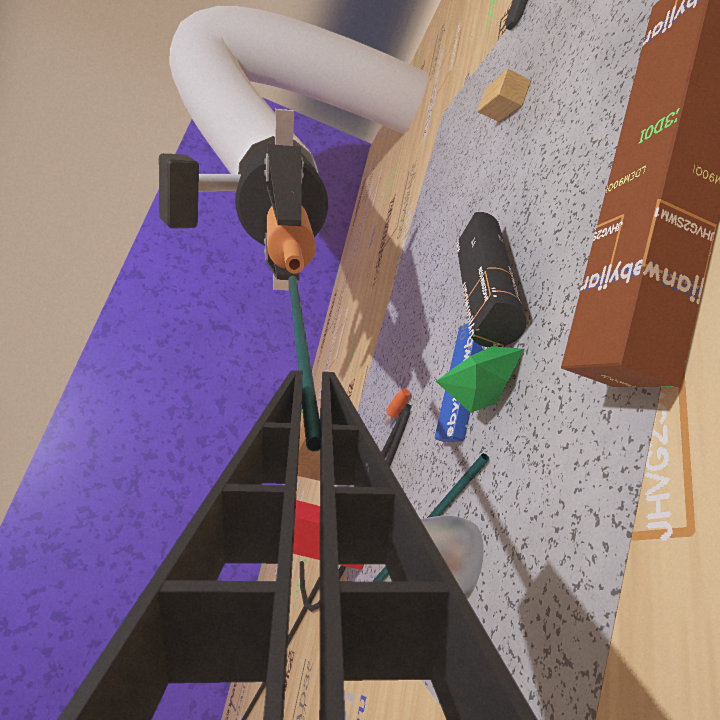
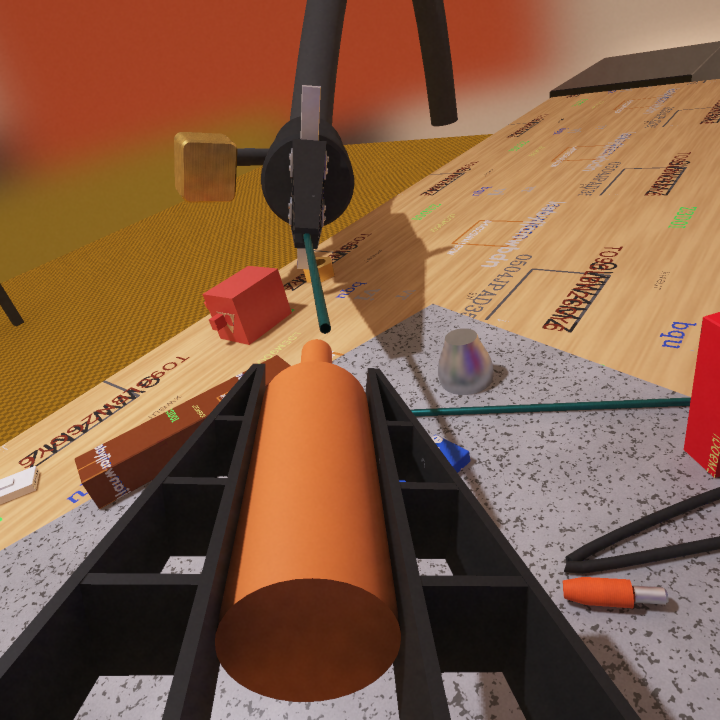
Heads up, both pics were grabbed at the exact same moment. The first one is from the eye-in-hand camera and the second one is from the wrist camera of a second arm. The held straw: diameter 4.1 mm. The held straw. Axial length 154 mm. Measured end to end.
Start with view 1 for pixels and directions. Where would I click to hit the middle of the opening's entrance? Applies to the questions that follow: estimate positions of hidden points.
(294,264)
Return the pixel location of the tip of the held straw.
(292,279)
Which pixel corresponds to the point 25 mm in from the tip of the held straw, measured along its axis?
(294,293)
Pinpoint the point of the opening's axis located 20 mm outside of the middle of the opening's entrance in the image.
(296,276)
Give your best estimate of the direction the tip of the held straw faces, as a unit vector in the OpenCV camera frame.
[-0.15, -0.38, 0.91]
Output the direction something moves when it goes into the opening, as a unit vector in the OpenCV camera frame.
[-0.15, -0.45, 0.88]
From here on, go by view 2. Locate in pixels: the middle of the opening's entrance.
(316,353)
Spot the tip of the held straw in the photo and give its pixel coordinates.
(325,328)
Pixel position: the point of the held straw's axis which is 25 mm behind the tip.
(320,302)
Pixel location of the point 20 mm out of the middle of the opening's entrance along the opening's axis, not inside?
(317,328)
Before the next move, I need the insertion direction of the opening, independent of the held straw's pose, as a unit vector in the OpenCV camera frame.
[0.06, 0.44, -0.90]
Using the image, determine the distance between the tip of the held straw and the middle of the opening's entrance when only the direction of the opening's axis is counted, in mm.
17 mm
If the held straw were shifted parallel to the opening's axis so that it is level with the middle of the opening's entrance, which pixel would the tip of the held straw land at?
(325,348)
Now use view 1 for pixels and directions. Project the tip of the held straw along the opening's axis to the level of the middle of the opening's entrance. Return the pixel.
(291,269)
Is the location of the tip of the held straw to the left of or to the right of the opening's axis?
Left
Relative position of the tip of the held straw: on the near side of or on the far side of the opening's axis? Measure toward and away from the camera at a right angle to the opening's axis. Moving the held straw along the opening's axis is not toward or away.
Far side
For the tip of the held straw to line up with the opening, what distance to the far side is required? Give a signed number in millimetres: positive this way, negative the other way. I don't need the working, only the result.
-2
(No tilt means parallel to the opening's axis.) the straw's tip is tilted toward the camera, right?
no
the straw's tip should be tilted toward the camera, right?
yes
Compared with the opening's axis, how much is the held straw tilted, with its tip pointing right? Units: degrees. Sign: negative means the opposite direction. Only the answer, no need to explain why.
0
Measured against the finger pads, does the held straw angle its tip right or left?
Left
